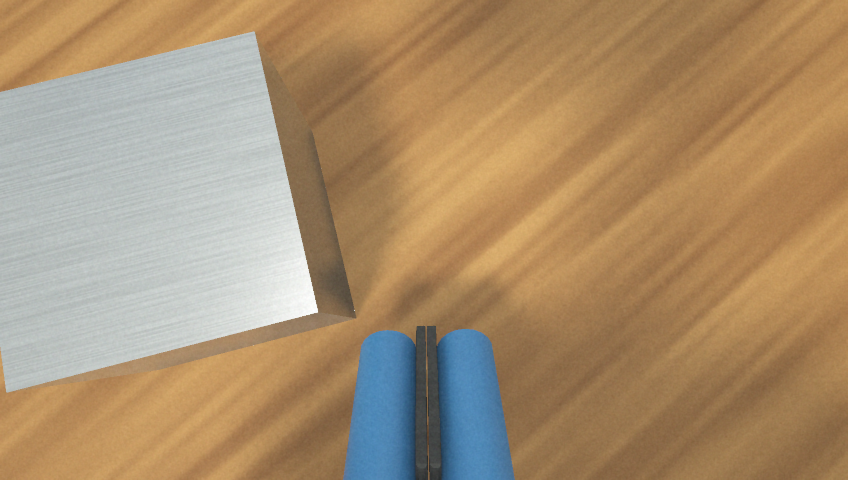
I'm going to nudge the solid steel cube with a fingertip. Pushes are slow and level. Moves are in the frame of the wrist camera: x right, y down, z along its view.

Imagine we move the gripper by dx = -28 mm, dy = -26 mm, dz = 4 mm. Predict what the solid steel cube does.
It slides, and turns counterclockwise by about 25° (seen from above).

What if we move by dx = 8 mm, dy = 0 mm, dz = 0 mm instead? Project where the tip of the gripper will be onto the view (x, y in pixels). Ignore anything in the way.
[476, 379]

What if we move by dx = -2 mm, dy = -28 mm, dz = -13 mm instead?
[411, 209]

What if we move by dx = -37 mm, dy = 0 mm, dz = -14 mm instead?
[165, 403]

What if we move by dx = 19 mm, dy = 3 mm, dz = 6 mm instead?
[536, 389]
